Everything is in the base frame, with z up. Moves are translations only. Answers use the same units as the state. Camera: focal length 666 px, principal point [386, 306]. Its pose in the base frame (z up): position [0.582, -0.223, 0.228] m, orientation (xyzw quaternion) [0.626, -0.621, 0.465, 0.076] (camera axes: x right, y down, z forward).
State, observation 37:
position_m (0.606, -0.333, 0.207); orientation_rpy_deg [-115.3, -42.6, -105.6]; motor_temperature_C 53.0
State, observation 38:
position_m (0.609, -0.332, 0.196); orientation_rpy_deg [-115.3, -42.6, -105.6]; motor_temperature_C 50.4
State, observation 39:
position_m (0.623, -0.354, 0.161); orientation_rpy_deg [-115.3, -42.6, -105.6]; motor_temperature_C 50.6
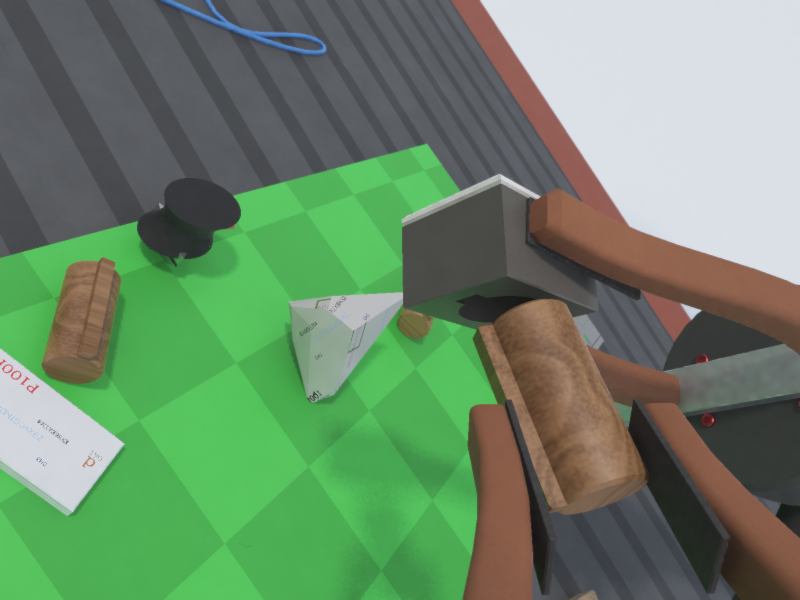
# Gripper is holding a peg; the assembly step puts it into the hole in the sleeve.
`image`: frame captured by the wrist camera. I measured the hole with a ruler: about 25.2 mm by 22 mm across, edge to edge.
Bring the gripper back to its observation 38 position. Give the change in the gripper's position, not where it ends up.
(-0.014, 0.022, 0.035)
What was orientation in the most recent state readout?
[-115.3, -42.6, -105.6]
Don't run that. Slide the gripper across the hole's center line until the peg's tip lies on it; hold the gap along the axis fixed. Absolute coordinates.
(0.626, -0.358, 0.152)
